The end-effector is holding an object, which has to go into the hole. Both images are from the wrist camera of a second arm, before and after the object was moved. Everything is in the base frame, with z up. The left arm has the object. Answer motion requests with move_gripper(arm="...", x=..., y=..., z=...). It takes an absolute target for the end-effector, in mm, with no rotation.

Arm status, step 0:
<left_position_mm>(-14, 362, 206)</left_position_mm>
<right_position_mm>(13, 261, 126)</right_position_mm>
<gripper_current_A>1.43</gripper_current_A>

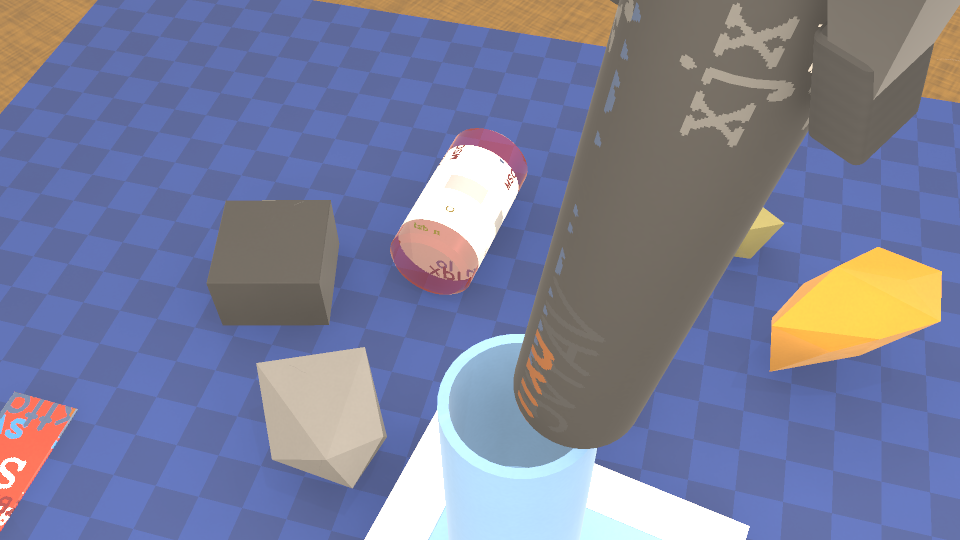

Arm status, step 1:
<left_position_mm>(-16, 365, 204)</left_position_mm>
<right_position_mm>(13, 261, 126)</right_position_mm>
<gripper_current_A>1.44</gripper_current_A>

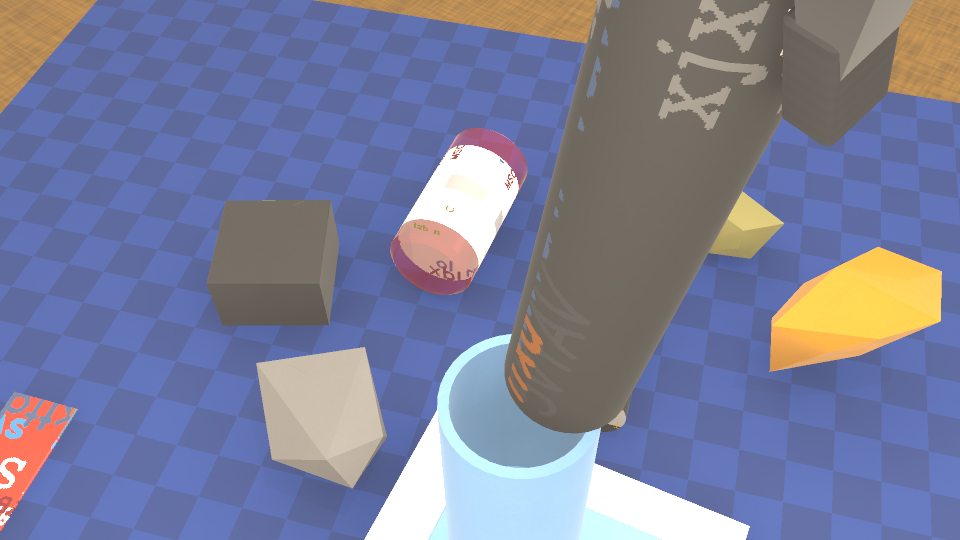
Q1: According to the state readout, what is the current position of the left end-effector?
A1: (-16, 365, 204)
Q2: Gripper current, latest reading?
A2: 1.44 A
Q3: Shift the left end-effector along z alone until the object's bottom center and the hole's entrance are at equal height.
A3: move_gripper(arm="left", x=-16, y=365, z=202)
